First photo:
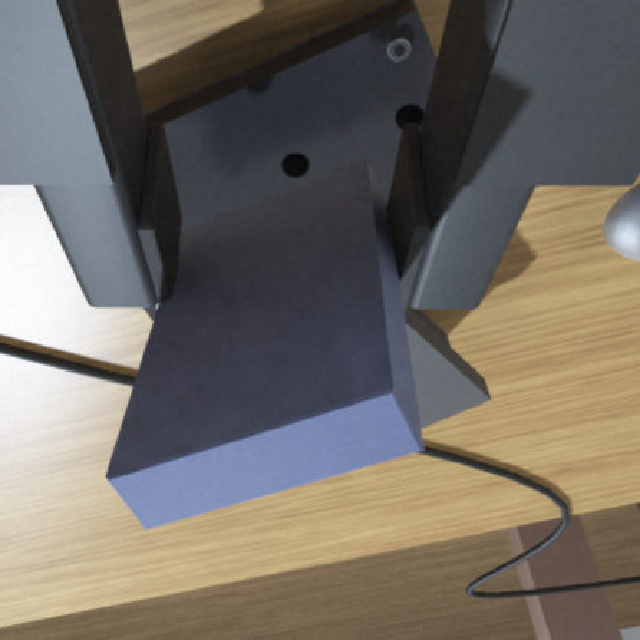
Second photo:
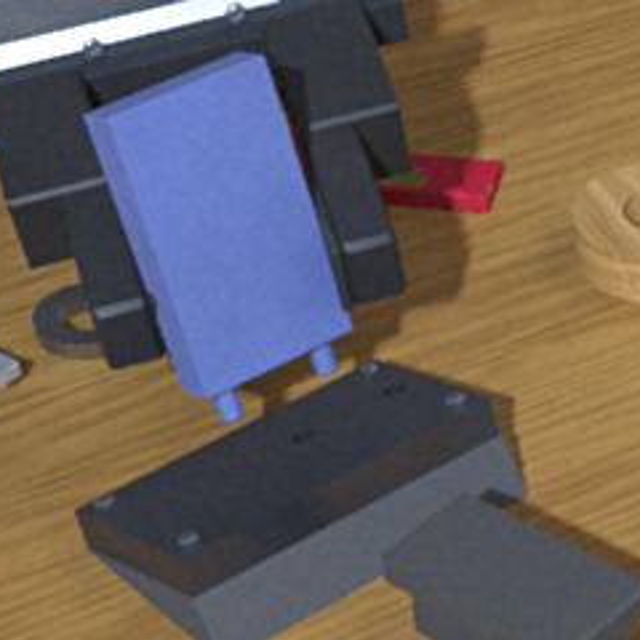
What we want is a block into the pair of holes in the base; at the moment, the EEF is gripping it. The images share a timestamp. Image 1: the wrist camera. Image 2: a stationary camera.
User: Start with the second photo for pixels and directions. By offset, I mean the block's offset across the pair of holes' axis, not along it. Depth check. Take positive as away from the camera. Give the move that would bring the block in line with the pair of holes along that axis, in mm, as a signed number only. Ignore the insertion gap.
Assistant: +7.6
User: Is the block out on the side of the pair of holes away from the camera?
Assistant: No
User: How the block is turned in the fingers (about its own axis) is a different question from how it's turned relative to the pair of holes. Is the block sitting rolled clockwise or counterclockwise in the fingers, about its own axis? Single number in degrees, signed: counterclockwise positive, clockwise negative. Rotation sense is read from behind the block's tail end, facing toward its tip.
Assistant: 25
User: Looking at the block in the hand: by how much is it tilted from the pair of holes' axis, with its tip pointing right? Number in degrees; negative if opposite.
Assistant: 1
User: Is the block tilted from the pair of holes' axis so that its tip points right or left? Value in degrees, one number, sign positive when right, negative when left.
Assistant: 1
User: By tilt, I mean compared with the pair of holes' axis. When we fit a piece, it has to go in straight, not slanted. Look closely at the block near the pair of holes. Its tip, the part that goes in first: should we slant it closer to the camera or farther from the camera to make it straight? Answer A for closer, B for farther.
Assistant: B
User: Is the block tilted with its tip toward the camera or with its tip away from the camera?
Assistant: It's tilted 3° with its tip toward the camera.
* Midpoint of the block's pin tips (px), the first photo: (284,199)
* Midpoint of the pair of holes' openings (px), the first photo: (351,141)
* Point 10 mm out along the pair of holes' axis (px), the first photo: (354,164)
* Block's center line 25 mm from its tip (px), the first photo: (278,263)
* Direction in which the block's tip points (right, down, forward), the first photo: [0.06, -0.51, 0.86]
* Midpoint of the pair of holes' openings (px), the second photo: (349,413)
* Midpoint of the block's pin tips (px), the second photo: (281,395)
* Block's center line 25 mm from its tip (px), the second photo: (246,293)
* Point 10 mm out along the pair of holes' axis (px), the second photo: (337,374)
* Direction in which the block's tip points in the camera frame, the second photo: [0.21, 0.85, 0.48]
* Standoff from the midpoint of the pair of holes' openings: 11.8 mm
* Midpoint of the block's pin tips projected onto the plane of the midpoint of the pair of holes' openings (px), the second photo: (295,441)
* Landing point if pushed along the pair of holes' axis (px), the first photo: (285,171)
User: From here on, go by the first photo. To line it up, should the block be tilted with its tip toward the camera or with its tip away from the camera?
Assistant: Tilt it 3° with its tip toward the camera.
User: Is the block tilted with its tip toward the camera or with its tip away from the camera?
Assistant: It's tilted 3° with its tip away from the camera.
